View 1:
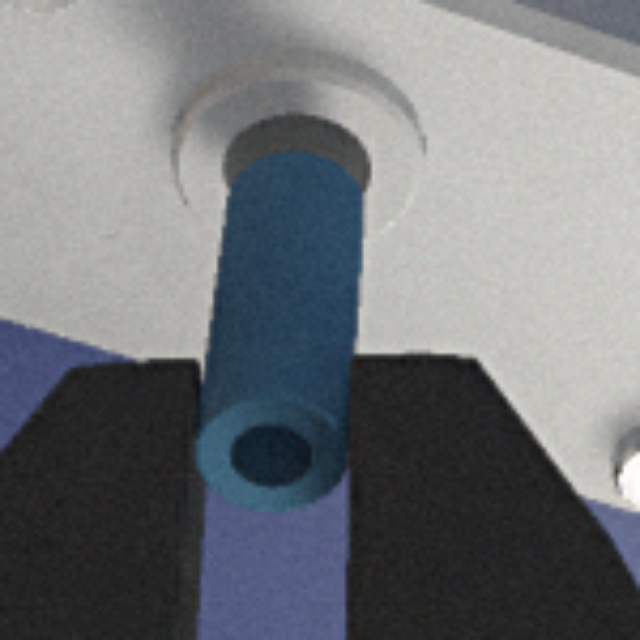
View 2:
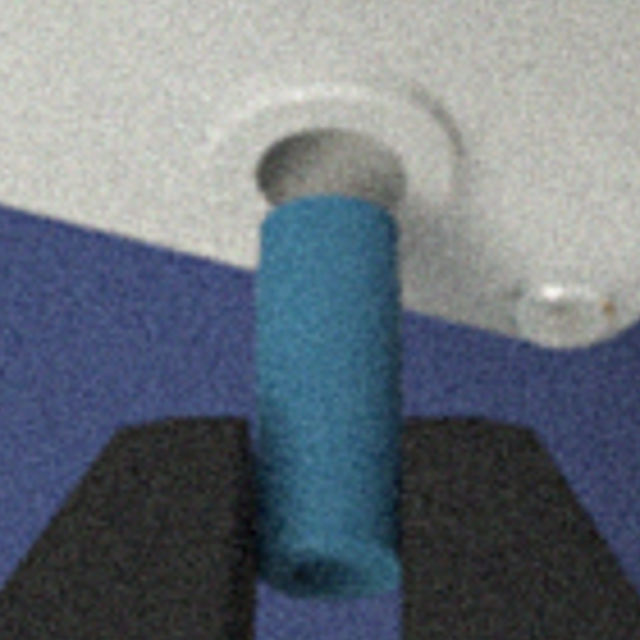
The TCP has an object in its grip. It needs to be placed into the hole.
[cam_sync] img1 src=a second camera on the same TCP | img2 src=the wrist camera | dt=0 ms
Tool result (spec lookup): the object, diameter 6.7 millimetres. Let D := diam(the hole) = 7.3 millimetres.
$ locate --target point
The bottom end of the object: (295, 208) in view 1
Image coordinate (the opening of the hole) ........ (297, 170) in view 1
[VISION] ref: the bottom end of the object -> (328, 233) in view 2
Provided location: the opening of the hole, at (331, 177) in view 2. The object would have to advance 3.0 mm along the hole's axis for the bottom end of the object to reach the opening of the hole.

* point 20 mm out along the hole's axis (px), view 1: (280, 481)
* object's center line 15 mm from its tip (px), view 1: (274, 418)
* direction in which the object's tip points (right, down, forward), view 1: [-0.01, -0.48, 0.88]
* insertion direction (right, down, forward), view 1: [-0.03, -0.56, 0.83]
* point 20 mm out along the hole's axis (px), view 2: (322, 547)
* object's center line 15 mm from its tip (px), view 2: (331, 525)
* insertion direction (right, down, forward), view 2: [-0.01, -0.90, 0.44]
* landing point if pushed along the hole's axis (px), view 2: (330, 181)
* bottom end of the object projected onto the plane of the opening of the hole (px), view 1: (298, 166)
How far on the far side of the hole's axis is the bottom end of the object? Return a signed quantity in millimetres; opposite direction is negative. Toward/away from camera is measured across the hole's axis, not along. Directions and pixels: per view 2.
+0.3
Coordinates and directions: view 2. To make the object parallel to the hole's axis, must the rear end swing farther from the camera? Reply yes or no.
no
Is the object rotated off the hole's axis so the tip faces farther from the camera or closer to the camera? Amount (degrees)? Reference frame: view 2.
closer, 5 degrees
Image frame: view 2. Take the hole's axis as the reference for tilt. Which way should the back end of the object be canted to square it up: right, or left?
It should be canted left.
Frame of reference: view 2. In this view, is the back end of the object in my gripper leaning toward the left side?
No
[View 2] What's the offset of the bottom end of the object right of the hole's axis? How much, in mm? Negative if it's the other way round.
0.0
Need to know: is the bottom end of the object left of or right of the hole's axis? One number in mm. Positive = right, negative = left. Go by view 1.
0.0
